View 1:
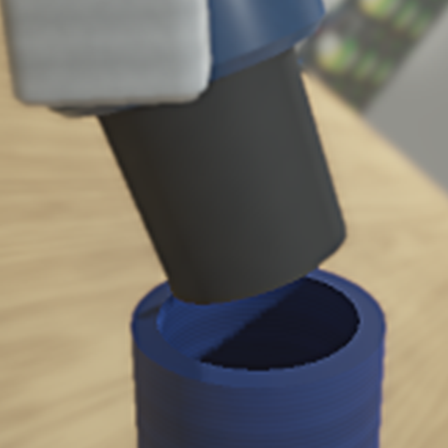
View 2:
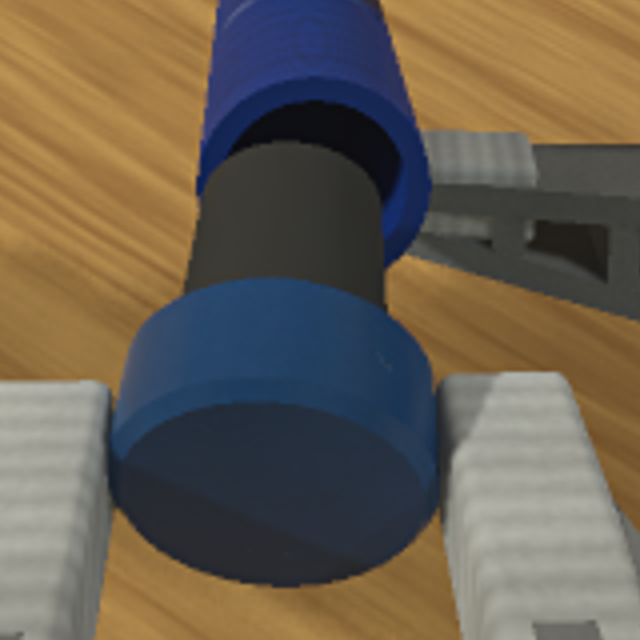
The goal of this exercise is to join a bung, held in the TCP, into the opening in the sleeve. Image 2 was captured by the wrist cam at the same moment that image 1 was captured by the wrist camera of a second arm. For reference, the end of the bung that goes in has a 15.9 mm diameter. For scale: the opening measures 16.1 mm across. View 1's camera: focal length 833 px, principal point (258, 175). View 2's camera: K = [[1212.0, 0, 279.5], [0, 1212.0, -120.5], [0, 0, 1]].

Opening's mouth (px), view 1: (258, 314)
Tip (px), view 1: (259, 257)
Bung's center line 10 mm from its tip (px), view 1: (217, 143)
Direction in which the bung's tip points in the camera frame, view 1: [0.32, 0.91, 0.25]
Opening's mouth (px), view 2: (313, 187)
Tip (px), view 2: (291, 209)
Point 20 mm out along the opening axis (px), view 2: (325, 317)
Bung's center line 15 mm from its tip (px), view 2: (280, 363)
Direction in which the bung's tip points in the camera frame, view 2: [0.06, -0.51, 0.86]
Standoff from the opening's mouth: 0.4 cm
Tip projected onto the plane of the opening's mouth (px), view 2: (290, 187)
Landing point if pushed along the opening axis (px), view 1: (259, 302)
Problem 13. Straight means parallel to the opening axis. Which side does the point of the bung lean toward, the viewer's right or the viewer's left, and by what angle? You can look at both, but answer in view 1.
The viewer's right, 19°
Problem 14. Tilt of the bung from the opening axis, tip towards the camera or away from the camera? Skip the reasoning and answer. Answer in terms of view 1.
Towards
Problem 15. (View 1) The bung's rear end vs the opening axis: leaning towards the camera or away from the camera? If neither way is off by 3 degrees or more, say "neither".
Away
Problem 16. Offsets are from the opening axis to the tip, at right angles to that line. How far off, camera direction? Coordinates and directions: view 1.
2 mm too far from the camera.
